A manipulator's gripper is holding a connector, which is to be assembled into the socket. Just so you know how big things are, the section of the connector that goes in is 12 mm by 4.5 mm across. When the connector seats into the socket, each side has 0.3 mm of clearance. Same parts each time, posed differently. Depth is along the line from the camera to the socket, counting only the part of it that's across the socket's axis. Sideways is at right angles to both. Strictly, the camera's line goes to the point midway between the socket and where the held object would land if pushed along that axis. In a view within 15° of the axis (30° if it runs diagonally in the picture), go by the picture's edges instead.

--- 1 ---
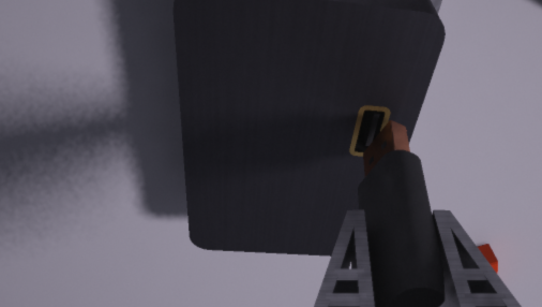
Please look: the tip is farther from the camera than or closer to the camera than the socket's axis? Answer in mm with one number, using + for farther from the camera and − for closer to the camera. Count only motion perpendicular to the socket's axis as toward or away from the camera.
1.1
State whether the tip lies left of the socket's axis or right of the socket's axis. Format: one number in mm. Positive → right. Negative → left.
2.9
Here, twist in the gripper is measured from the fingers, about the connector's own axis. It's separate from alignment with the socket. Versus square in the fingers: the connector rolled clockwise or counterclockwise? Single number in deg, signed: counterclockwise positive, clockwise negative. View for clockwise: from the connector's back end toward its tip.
-28
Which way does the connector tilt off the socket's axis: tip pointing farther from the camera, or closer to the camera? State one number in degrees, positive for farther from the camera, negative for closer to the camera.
-2
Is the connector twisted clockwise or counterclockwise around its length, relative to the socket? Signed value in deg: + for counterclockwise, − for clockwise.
-20
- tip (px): (383,140)
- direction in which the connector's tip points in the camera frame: [0.00, -0.73, 0.69]

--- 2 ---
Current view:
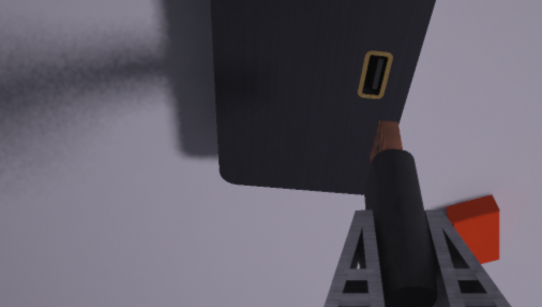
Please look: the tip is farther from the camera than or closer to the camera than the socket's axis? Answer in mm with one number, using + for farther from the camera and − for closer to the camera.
0.0
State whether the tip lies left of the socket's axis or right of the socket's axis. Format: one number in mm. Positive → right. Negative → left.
0.0
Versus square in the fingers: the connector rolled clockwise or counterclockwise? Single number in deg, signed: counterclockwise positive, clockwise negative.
-7
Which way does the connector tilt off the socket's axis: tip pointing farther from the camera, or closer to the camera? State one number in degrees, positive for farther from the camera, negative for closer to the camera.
0
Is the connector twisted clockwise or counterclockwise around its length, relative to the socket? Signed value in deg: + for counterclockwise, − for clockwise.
0
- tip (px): (383,140)
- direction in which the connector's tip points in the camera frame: [0.00, -0.72, 0.69]

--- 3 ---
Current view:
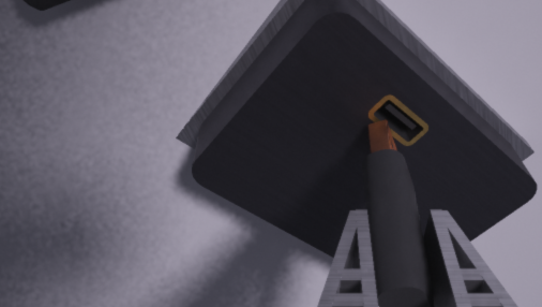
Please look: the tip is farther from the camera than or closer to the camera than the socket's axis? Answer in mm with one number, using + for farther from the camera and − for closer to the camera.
3.1
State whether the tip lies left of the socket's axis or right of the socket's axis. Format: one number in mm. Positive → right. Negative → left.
-4.8
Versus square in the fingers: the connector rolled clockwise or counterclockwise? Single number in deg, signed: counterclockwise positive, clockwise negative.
20
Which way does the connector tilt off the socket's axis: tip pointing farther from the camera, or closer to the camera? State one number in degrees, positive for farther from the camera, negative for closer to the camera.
-4
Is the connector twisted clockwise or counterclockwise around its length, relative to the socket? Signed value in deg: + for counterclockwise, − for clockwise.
-27
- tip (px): (383,140)
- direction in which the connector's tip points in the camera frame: [0.00, -0.73, 0.69]

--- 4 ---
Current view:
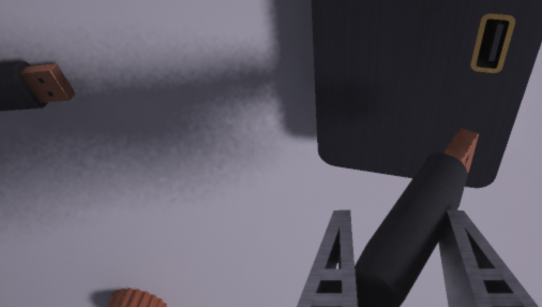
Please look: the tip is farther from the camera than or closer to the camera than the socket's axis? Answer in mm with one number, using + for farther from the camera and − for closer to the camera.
14.1
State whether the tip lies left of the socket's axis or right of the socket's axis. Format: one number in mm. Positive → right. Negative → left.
-4.9
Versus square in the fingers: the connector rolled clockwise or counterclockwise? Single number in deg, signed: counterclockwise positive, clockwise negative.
2
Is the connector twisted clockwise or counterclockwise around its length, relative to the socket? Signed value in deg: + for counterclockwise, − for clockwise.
0
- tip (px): (464,149)
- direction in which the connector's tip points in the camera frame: [0.54, -0.63, 0.56]

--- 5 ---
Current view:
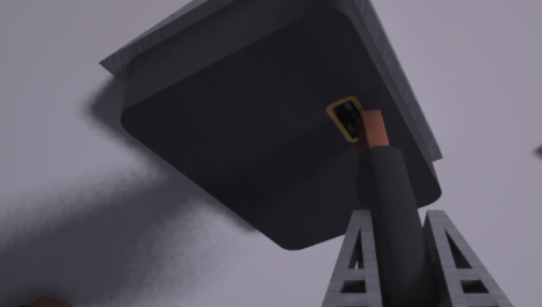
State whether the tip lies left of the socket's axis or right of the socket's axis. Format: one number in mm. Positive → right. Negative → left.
3.2
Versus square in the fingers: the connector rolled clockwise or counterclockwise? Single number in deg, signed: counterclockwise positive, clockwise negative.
-1
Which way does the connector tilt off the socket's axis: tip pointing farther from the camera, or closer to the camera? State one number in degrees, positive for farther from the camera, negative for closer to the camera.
0
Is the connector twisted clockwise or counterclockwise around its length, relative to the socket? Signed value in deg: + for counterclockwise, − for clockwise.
-27
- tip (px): (367,128)
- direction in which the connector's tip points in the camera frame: [-0.12, -0.81, 0.57]

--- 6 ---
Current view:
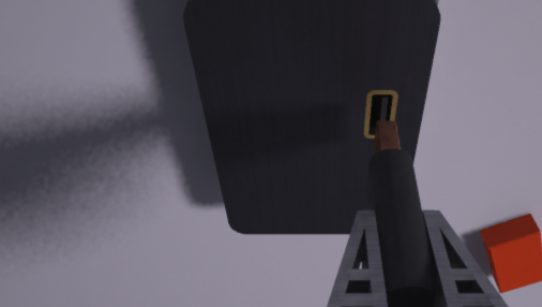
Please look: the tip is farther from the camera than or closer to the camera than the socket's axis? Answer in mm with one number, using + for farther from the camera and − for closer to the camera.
0.0
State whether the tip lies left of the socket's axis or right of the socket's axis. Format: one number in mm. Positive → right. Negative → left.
0.0
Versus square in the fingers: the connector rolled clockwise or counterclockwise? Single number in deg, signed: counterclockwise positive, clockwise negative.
0
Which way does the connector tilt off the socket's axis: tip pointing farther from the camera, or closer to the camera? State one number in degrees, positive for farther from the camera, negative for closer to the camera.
0
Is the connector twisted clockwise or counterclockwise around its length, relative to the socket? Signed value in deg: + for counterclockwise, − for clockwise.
0
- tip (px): (383,140)
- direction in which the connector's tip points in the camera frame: [0.00, -0.73, 0.69]

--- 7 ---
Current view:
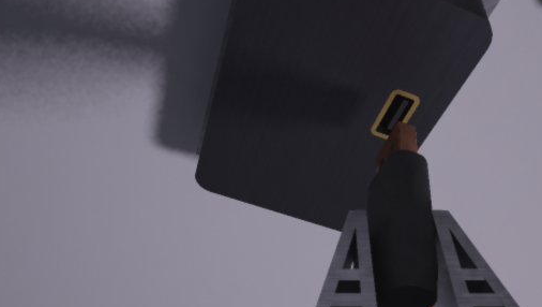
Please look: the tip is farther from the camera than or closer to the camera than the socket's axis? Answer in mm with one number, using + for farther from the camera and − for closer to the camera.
0.0
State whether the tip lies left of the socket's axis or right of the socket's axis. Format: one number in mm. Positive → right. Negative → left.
0.0
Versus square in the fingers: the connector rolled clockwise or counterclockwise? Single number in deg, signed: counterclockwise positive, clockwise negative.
-20
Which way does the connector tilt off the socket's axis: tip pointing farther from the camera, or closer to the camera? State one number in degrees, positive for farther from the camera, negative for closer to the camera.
0
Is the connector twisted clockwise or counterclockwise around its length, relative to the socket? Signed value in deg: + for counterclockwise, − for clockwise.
0
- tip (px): (395,141)
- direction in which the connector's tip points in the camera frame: [0.08, -0.71, 0.69]
